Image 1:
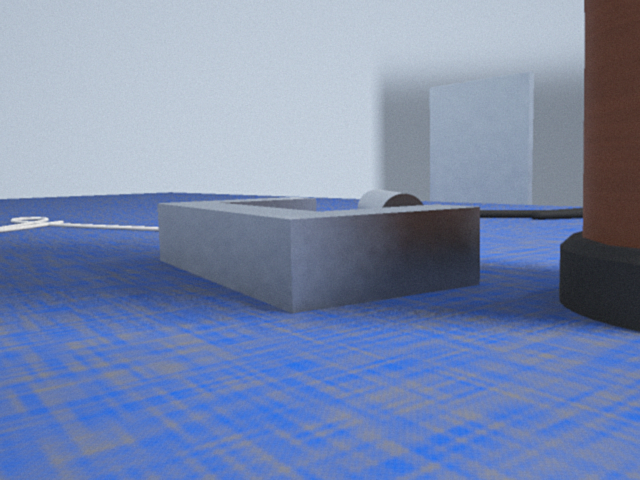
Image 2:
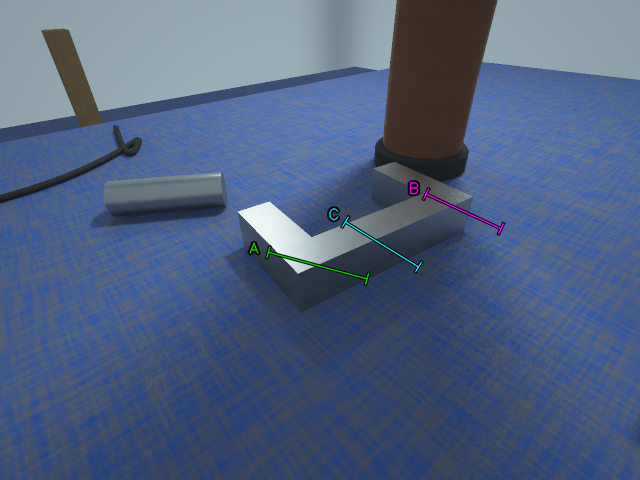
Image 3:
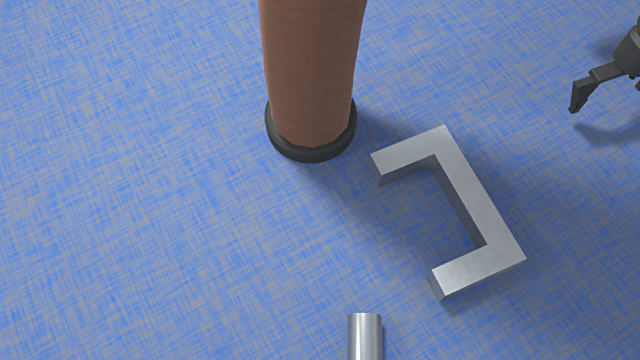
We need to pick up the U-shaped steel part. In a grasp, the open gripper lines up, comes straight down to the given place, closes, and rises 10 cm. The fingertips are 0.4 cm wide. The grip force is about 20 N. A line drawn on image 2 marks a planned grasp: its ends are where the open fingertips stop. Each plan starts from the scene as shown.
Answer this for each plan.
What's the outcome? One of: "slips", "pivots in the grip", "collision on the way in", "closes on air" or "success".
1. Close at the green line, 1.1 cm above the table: collision on the way in
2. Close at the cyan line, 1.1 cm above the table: success
